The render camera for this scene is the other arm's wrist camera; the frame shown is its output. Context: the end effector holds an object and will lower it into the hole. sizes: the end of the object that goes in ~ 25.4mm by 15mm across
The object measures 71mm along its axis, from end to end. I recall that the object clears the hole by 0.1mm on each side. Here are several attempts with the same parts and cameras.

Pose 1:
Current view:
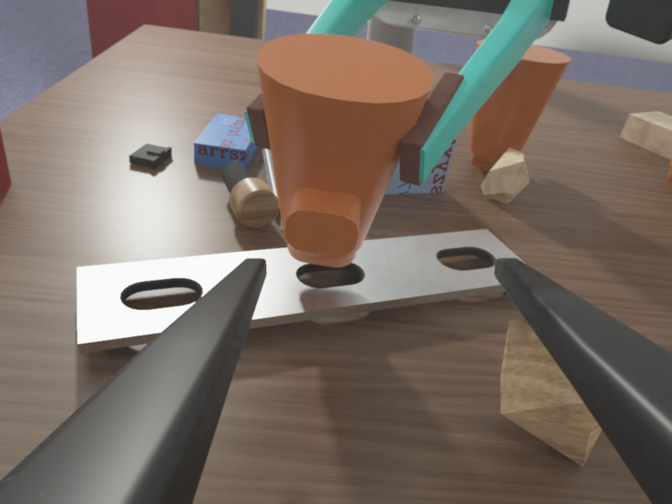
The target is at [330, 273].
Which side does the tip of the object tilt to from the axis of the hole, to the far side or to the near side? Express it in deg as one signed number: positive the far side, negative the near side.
7
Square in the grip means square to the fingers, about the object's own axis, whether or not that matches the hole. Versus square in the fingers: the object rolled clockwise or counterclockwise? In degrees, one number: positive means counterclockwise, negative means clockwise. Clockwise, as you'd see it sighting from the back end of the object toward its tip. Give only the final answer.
22
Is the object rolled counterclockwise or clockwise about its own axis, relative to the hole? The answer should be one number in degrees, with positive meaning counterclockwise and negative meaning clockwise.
-25
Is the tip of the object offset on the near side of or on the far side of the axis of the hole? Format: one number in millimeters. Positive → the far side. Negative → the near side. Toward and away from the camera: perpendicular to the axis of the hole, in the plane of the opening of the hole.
0
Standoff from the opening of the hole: 9 mm

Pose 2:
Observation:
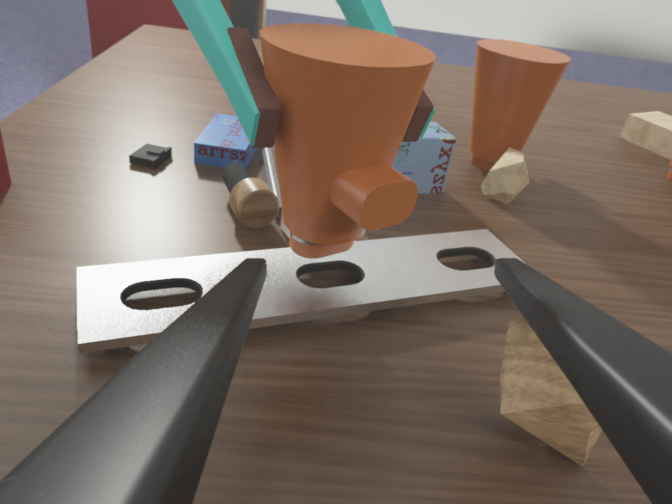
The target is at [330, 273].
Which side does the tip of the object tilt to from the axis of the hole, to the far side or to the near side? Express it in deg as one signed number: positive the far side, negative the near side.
0
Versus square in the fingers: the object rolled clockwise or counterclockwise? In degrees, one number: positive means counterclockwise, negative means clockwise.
10
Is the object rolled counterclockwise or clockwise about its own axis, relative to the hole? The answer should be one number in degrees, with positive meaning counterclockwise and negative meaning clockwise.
13
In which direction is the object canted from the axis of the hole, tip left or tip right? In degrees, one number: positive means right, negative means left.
0
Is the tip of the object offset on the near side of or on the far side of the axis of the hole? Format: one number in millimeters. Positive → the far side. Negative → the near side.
-1
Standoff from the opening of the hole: 13 mm

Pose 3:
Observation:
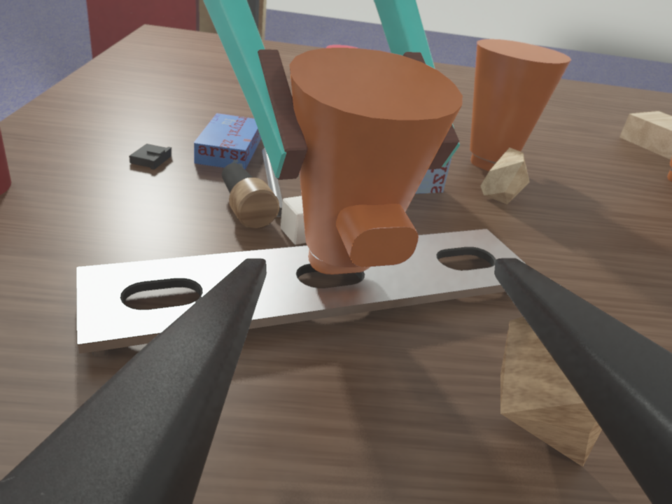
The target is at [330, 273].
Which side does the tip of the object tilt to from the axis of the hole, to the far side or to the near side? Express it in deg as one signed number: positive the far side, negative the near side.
7
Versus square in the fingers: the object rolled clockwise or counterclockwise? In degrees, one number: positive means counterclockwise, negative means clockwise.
-5
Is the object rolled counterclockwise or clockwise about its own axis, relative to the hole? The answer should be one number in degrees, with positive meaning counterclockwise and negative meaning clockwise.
-5
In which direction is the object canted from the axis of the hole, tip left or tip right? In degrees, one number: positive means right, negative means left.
-2
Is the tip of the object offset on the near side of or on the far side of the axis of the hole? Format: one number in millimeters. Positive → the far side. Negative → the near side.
2
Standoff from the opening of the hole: 5 mm

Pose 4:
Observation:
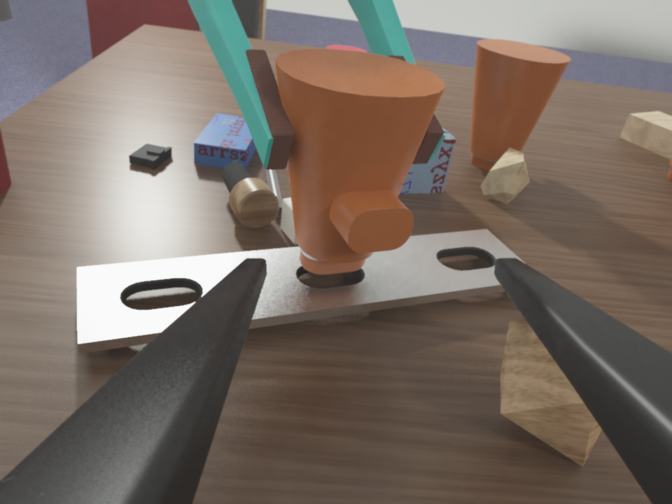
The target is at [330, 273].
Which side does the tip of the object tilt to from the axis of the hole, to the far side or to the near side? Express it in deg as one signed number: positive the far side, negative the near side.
0
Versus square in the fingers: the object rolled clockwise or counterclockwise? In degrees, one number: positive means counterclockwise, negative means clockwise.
0
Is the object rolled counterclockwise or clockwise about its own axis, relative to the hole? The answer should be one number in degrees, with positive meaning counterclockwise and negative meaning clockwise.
0
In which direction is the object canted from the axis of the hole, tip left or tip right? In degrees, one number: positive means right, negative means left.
0
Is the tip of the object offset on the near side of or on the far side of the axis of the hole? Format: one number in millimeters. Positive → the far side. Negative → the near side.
0
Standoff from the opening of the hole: 5 mm

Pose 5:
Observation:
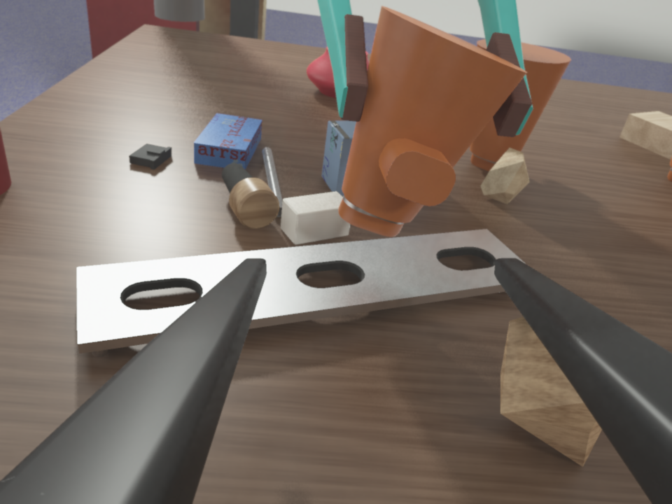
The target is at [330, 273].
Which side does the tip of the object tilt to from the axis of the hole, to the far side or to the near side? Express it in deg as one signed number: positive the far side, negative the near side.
-6
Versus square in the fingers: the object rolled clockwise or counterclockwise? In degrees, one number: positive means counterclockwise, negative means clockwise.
0
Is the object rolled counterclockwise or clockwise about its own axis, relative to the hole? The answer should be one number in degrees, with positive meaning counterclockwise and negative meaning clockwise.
-18
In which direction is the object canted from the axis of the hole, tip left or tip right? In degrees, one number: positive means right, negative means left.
-14
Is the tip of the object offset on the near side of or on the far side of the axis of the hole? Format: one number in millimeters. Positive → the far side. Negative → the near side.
12
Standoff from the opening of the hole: 18 mm

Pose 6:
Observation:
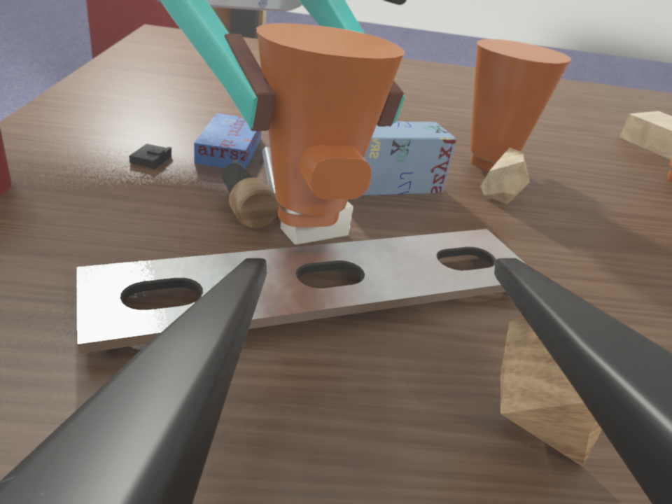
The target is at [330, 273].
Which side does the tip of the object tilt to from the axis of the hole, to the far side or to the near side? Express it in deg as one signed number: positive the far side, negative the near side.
-1
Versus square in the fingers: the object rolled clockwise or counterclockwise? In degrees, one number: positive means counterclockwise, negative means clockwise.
-9
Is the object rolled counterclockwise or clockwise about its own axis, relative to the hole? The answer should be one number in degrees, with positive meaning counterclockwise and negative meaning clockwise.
-4
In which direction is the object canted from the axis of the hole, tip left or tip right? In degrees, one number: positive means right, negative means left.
-1
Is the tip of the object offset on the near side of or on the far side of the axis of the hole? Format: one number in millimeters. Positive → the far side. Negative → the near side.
28
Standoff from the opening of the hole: 7 mm

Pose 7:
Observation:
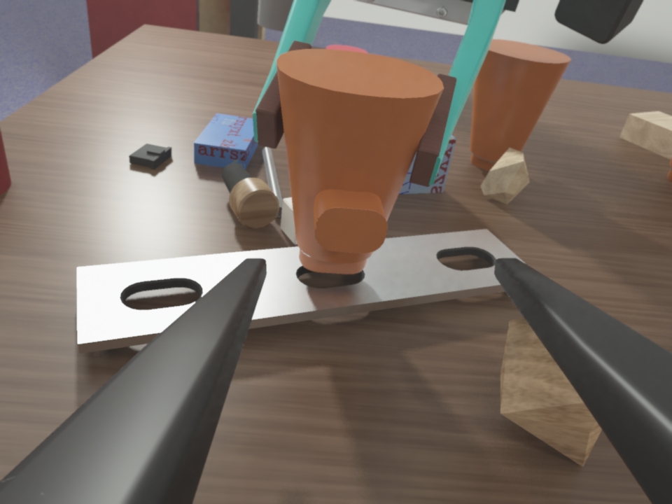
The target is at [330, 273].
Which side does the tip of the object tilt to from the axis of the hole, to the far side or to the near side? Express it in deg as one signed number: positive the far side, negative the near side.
0
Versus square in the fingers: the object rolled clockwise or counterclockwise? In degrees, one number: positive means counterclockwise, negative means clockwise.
16
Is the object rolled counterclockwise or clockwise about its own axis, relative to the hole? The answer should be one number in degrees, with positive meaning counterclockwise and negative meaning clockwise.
-17
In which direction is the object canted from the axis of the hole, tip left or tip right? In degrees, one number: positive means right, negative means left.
0
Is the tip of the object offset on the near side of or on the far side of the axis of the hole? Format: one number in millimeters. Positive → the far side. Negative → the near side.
0
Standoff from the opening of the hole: 5 mm

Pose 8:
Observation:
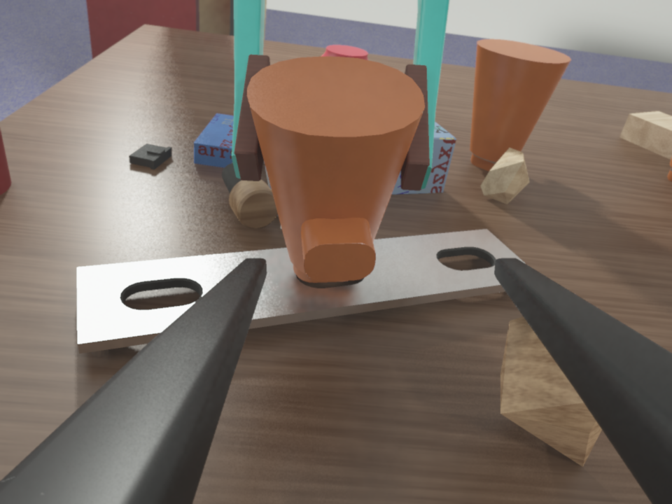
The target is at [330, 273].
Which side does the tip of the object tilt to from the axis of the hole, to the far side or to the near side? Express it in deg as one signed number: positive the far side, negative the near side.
10
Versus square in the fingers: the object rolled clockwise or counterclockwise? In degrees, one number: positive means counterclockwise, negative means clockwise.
7
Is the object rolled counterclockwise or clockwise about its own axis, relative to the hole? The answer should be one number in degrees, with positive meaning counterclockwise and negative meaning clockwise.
-14
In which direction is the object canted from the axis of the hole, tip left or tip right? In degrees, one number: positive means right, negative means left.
4
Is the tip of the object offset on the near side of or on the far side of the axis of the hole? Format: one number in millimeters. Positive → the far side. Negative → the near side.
-1
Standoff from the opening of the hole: 3 mm
